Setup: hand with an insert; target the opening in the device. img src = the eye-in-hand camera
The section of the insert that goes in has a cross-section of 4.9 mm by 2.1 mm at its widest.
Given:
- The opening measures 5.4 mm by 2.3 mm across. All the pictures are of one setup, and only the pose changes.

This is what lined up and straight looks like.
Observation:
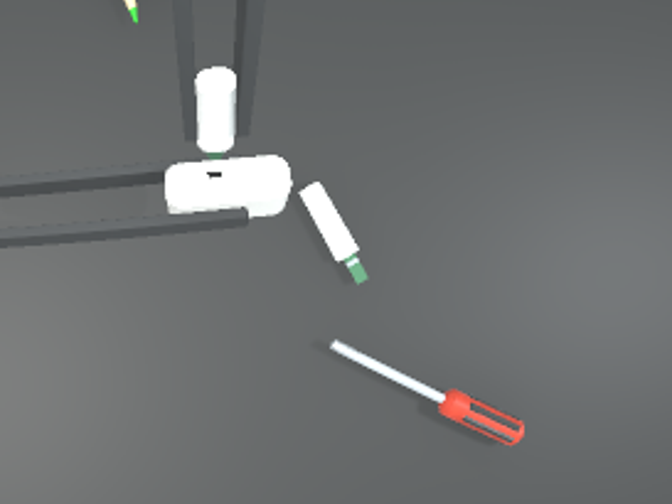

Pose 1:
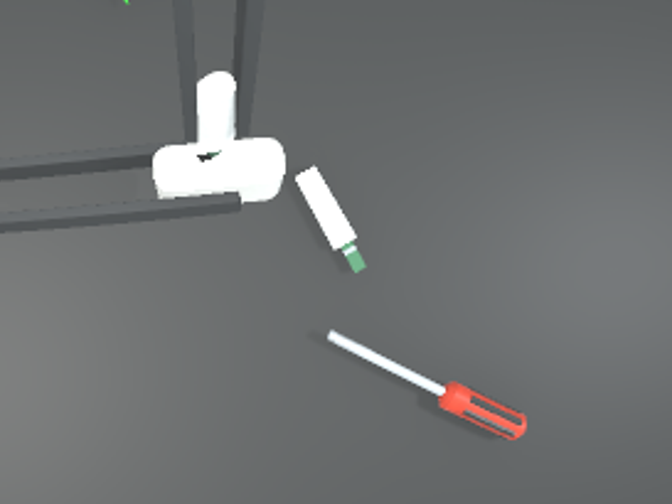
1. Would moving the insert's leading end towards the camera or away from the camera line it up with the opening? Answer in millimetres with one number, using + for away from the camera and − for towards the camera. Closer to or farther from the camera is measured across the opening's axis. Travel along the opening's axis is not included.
0.3
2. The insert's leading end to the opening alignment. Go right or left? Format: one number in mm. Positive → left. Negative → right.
2.9
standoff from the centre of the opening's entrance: 5.0 mm

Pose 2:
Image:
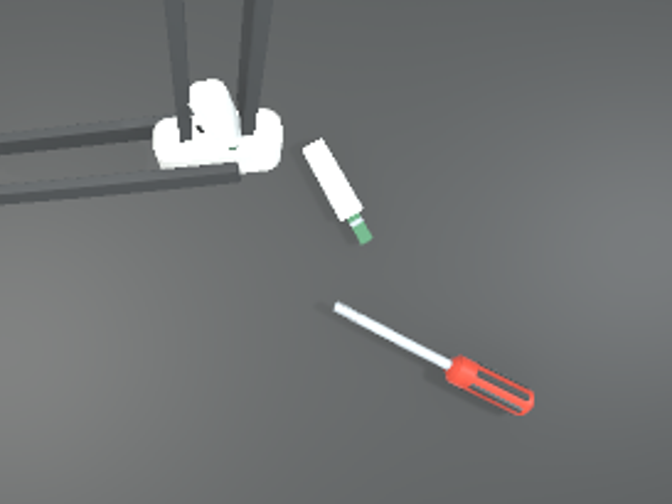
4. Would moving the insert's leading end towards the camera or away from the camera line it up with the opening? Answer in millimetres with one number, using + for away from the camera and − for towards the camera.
8.6
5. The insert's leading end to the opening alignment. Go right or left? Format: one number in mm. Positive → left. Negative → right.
7.3
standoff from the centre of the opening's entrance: 5.8 mm

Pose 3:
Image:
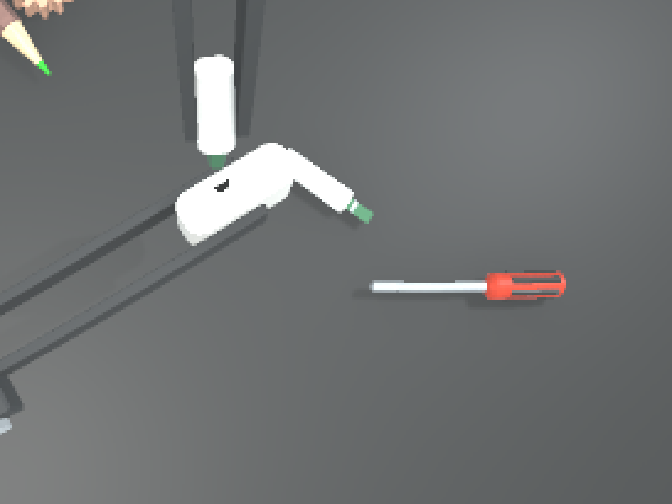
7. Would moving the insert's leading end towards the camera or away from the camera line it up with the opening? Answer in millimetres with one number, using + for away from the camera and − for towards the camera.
-2.4
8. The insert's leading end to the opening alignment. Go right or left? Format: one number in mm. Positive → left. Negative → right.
-2.0
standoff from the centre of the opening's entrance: 11.0 mm

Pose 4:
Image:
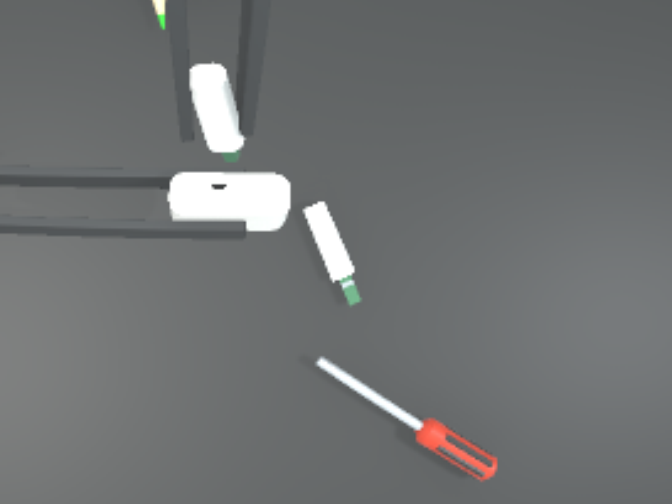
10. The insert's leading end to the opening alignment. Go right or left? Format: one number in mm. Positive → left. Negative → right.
3.2
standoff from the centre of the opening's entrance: 22.6 mm

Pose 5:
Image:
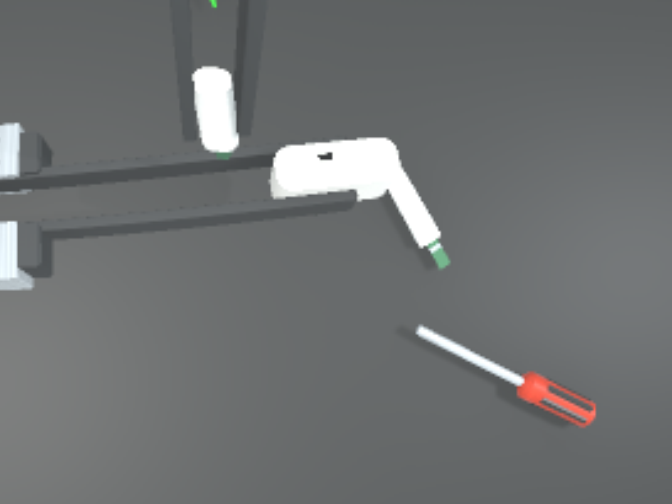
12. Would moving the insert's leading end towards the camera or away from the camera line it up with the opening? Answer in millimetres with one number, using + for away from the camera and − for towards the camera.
10.3
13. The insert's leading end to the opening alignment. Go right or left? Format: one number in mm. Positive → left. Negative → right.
-27.8
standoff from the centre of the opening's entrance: 8.3 mm

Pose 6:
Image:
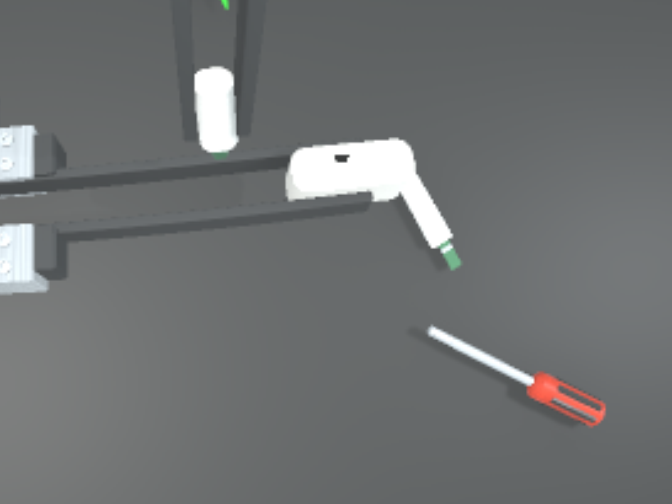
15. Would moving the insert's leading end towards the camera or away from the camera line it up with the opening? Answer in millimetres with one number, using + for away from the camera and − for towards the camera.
12.0
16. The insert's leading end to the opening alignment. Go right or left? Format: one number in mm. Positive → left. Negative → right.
-32.9
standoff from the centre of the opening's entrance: 8.3 mm

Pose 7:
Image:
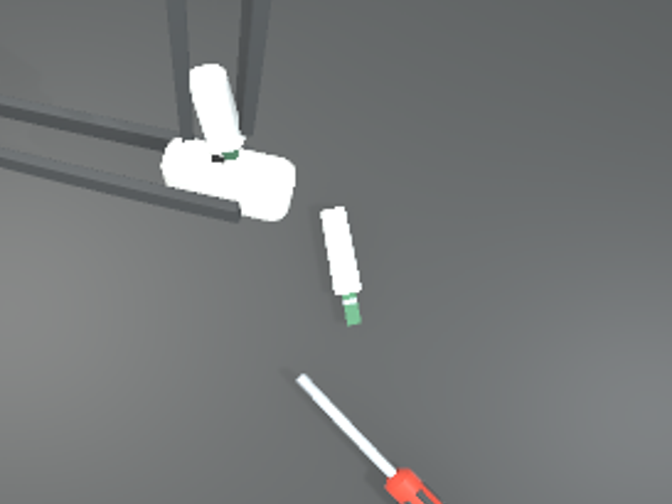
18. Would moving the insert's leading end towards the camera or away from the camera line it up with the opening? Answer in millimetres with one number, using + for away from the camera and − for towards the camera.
0.9
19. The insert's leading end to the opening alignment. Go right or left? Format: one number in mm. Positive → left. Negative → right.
3.8
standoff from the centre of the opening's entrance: 3.0 mm
